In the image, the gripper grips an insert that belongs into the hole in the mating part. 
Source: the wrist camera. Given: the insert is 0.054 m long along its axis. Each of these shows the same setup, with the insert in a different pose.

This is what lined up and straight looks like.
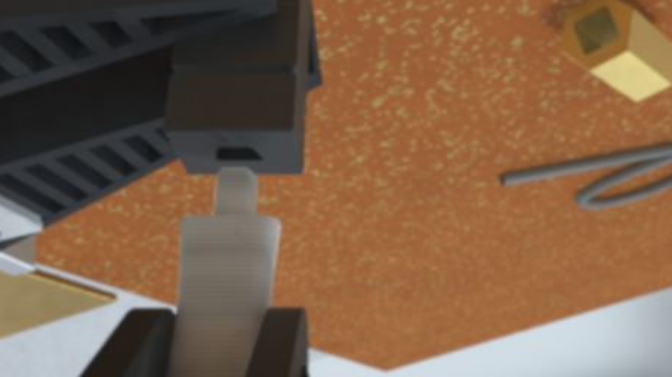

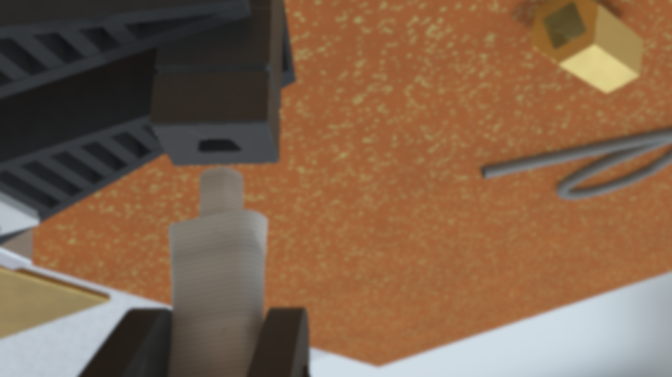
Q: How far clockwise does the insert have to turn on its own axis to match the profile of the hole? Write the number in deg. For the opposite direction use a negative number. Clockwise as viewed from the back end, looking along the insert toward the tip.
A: 17.6
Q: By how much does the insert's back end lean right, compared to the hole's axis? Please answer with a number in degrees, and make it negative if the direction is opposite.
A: 3.1
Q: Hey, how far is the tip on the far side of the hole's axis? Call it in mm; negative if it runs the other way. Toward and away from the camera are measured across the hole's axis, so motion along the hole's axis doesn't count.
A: -10
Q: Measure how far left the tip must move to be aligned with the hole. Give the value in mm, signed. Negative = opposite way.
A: 0
